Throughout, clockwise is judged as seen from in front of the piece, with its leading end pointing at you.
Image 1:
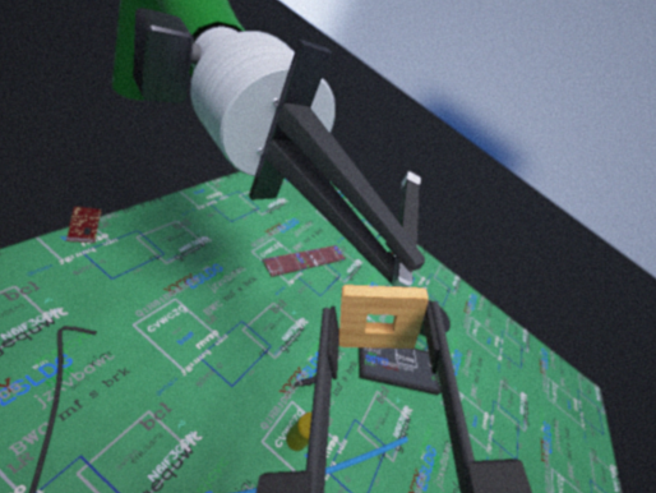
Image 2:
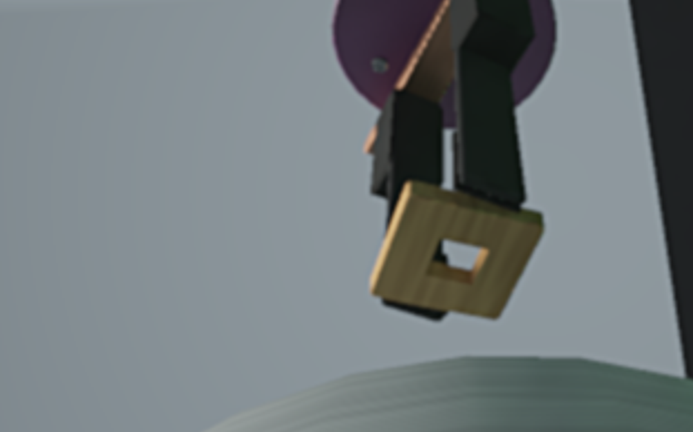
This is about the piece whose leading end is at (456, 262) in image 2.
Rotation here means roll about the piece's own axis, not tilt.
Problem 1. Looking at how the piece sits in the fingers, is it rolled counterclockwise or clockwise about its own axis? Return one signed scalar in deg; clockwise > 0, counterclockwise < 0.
-8
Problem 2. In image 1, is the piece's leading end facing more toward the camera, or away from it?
Away
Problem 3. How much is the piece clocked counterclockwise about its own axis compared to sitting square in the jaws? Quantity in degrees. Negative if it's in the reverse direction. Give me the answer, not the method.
+8
